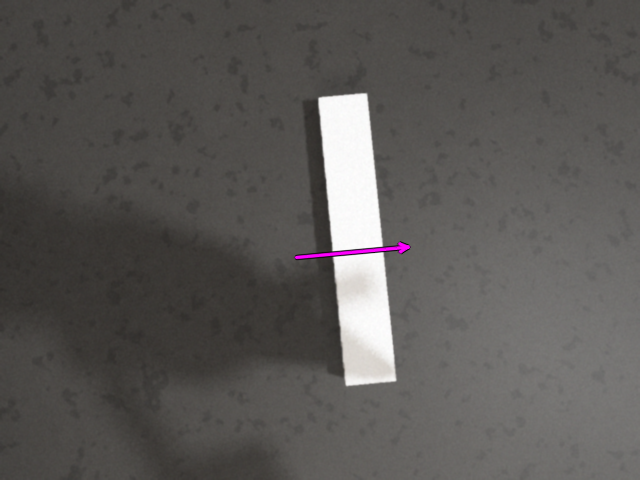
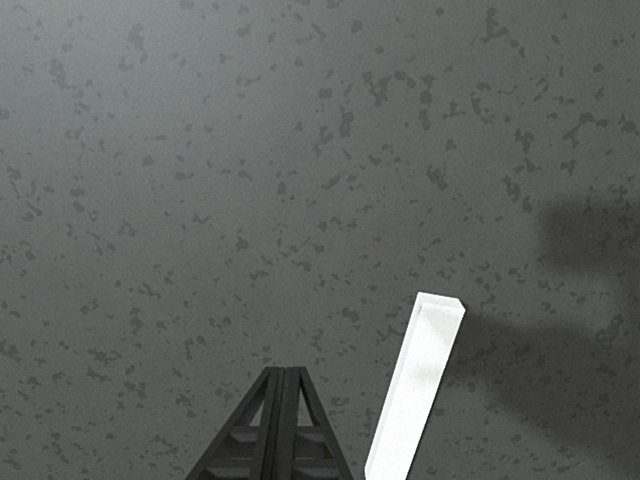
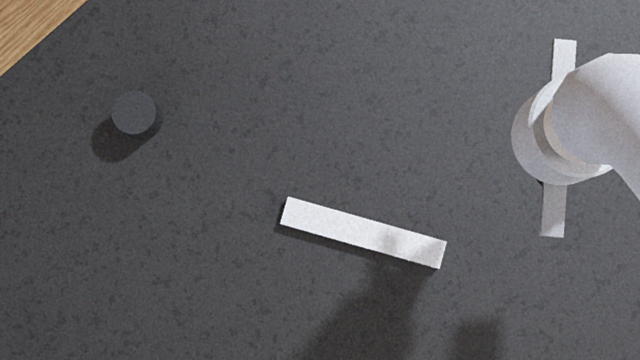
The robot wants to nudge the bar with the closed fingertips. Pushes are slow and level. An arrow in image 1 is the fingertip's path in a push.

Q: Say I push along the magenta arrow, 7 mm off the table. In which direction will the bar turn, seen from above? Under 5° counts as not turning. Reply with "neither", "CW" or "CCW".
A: CCW

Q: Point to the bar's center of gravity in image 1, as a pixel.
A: [355, 237]
